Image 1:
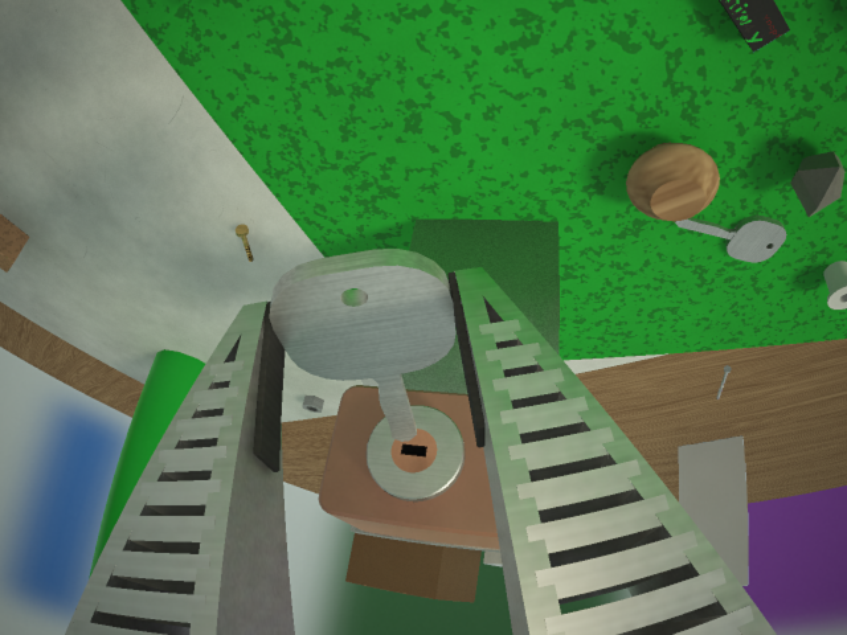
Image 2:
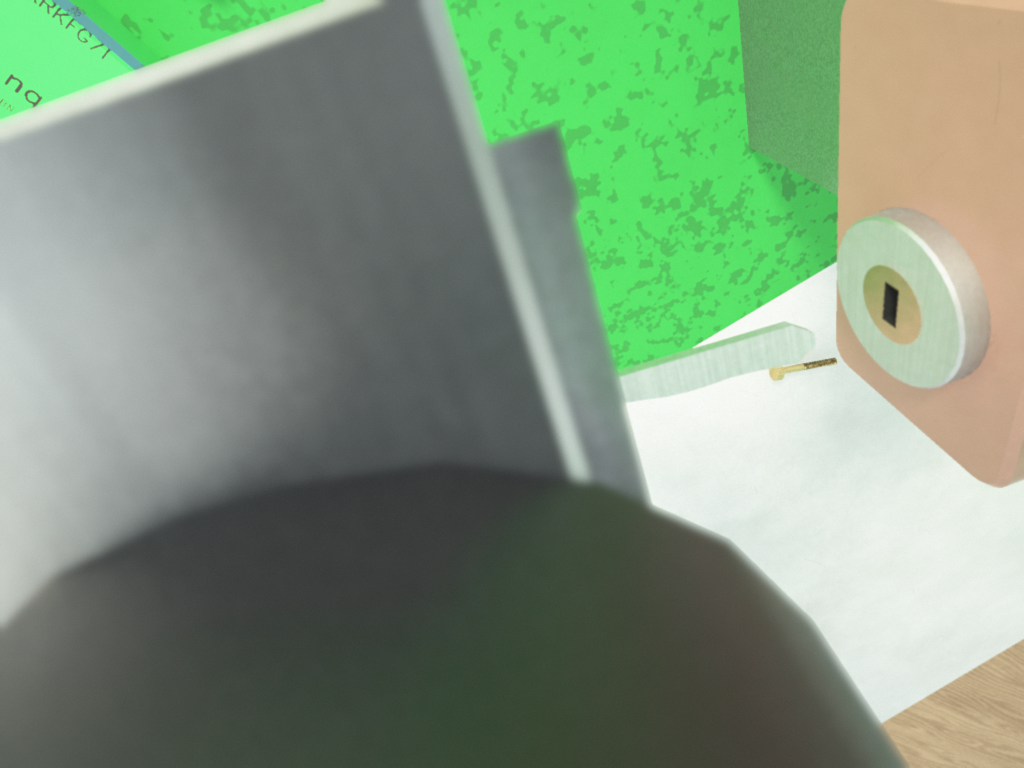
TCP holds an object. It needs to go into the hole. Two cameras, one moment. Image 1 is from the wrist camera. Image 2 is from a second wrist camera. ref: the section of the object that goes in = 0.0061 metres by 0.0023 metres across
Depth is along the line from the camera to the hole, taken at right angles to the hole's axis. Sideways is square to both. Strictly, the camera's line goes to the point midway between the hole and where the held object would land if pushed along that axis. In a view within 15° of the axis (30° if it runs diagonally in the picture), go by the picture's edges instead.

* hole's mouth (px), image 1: [413, 450]
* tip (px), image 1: [405, 436]
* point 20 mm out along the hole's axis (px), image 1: [398, 424]
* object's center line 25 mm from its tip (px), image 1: [387, 385]
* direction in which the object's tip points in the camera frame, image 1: [0.11, 0.60, 0.79]
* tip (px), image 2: [811, 336]
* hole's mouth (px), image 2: [890, 305]
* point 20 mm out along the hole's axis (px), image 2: [758, 356]
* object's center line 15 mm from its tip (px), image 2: [708, 366]
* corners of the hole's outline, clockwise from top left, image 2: [885, 281], [899, 290], [896, 328], [882, 318]
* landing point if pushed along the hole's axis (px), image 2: [891, 305]
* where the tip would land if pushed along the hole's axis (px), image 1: [414, 451]
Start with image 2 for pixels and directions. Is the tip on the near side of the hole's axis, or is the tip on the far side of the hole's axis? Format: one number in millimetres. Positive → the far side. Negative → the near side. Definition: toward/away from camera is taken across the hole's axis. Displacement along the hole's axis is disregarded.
0
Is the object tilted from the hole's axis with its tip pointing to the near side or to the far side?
near side
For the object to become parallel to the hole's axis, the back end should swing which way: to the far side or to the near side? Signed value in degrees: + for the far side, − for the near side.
-2
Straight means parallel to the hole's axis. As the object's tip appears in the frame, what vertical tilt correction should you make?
Tip tilted up
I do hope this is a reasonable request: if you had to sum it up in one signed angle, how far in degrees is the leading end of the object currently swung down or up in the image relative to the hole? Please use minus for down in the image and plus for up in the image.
-5°
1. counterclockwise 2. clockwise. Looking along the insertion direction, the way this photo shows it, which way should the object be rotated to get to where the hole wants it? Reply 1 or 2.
2
